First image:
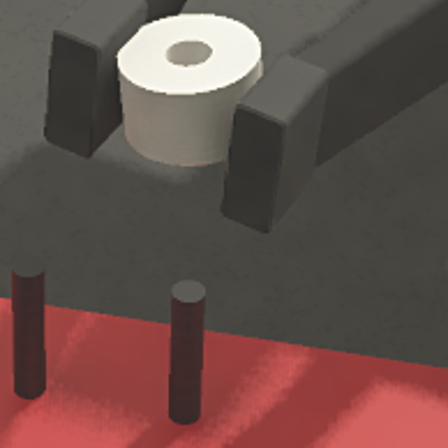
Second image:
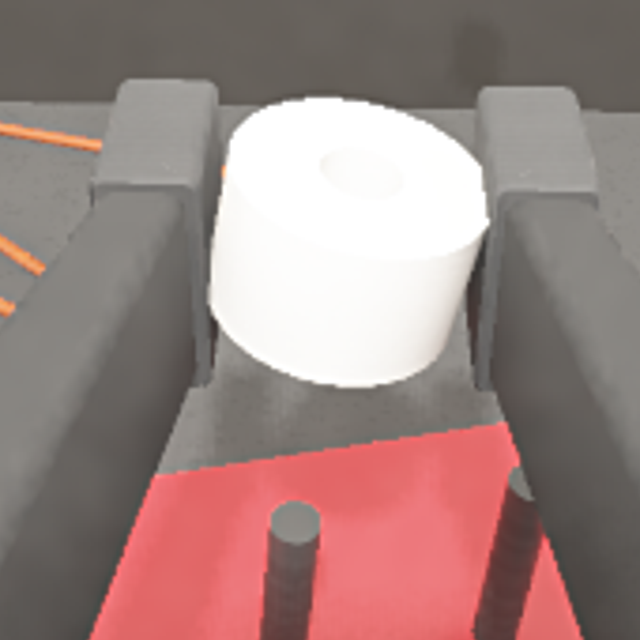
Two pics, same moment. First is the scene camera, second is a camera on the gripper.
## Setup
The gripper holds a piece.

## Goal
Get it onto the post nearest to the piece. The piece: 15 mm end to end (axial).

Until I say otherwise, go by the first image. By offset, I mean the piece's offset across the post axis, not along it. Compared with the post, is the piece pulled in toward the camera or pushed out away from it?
Pushed out
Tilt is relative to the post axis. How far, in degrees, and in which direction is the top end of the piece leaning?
6° to the left
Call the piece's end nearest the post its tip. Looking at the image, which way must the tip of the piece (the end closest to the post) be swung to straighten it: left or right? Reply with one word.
left
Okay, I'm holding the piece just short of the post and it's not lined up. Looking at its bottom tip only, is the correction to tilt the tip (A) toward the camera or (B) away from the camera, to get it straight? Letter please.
B
